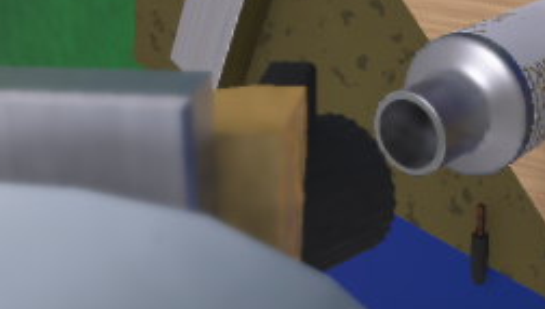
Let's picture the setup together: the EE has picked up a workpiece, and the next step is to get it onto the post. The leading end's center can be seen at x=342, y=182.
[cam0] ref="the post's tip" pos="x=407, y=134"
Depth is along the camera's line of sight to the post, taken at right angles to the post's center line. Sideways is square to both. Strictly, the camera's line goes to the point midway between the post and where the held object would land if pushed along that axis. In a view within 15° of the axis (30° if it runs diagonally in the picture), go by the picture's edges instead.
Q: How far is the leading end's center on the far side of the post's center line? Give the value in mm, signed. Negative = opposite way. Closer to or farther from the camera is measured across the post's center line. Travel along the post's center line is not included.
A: -7

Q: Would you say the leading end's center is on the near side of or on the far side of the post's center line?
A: near side

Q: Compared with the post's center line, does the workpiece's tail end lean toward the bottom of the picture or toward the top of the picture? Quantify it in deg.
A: 4° up

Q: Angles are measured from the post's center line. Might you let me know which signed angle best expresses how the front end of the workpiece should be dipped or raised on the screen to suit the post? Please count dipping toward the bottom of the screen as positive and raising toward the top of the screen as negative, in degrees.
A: -4°
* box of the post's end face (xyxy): [373, 91, 444, 176]
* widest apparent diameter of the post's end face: 90 px
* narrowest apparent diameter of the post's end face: 66 px
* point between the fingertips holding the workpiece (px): x=293, y=187
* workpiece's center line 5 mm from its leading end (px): x=322, y=190
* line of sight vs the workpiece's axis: 49°
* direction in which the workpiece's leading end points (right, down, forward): [0.65, -0.20, 0.73]
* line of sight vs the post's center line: 42°
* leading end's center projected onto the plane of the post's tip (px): x=436, y=133
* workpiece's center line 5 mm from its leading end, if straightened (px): x=323, y=192
